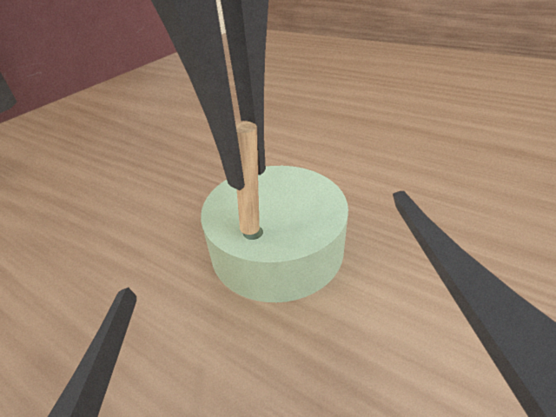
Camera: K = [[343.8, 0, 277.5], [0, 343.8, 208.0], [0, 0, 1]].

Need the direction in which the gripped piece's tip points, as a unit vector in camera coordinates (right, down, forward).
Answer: [-0.01, 0.76, 0.65]
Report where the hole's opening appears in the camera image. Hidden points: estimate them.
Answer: [253, 232]
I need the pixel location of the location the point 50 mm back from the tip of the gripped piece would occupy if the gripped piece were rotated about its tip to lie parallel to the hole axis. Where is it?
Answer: [237, 142]
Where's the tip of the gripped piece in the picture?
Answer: [249, 227]
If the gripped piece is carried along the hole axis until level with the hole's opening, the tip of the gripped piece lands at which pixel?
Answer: [251, 237]
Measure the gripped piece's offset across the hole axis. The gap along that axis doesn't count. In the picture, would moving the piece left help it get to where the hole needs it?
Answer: No
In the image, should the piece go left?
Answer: No
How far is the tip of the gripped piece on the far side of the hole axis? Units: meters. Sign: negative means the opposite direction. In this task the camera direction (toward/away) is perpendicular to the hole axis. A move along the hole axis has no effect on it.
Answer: -0.003
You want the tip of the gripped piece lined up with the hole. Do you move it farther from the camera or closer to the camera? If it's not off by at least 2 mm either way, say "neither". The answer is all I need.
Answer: farther
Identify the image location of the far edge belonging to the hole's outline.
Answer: [252, 225]
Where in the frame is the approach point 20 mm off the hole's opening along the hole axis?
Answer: [249, 204]
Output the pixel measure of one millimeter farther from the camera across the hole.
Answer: 1.3
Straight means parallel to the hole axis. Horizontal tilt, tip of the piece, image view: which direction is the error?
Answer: Left
